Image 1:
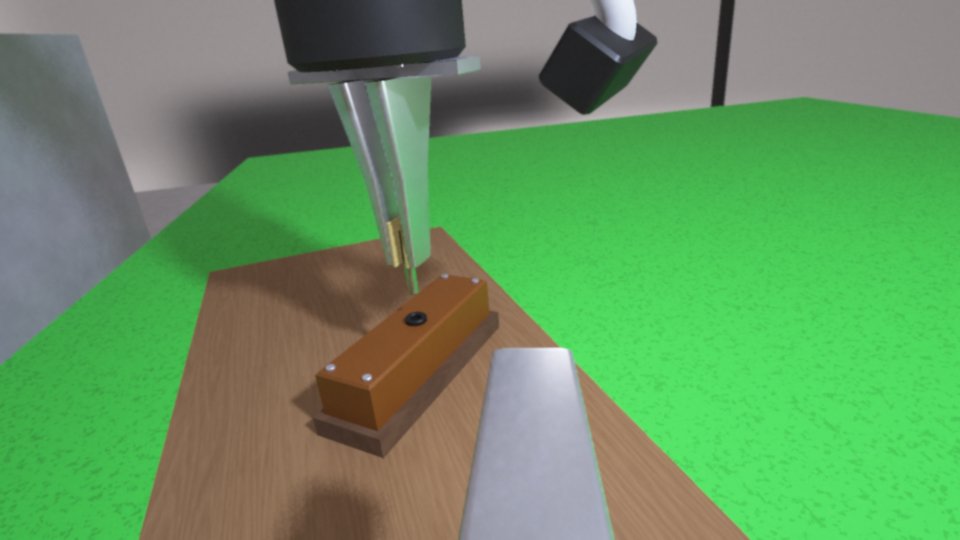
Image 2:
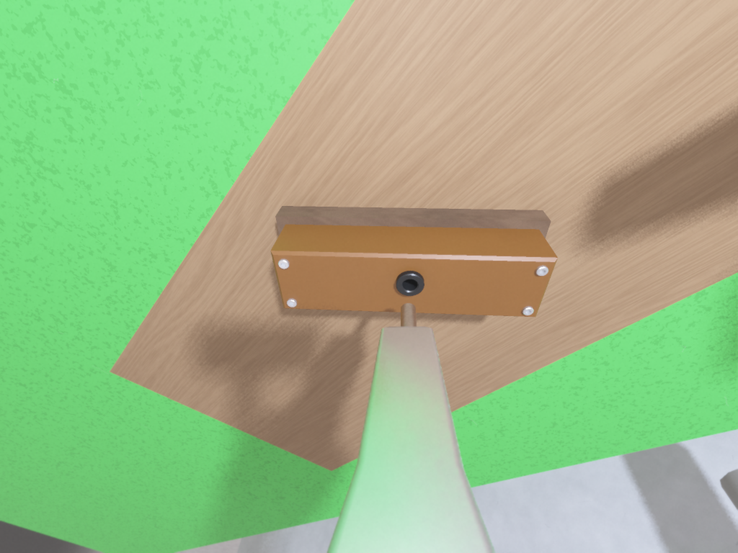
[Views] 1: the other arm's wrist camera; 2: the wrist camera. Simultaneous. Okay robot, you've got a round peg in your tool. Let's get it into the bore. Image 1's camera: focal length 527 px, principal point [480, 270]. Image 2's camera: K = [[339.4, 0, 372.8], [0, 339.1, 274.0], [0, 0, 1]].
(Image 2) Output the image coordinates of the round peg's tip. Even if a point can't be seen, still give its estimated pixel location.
[408, 307]

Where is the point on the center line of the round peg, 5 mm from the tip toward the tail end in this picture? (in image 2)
[408, 316]

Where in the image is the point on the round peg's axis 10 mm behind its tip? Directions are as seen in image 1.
[410, 276]

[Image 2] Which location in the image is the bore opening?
[410, 285]

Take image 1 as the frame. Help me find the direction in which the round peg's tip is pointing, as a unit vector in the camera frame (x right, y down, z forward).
[0.08, 0.91, 0.41]

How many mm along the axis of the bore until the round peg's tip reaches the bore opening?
14 mm

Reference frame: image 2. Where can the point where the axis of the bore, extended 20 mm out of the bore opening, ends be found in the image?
[411, 317]

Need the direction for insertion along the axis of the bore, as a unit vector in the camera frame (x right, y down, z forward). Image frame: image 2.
[0.06, -0.60, 0.80]

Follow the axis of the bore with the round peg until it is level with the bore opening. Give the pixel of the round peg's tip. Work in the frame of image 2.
[407, 285]

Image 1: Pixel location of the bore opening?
[415, 316]

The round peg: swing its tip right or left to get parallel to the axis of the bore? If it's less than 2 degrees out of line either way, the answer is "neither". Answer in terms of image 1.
neither

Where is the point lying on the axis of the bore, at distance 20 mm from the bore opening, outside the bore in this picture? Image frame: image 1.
[410, 284]

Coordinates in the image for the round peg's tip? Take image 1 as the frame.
[413, 293]

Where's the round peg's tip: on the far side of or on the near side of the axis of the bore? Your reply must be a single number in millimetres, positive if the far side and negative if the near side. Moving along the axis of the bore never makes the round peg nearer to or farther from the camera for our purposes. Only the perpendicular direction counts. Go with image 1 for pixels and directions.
1

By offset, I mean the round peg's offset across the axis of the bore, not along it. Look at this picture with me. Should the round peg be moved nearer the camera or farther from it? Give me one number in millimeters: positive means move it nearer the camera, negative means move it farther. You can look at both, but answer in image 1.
+1 mm

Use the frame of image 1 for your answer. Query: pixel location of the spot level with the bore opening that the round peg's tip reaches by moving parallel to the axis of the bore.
[416, 315]

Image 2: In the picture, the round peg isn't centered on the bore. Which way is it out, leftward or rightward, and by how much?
Leftward, 1 mm

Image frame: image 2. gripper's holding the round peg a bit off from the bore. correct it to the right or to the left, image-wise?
to the right

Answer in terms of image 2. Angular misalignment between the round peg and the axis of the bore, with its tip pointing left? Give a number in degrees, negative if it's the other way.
0.0

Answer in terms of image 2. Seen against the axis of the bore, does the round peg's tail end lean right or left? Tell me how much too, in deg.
0.0 degrees
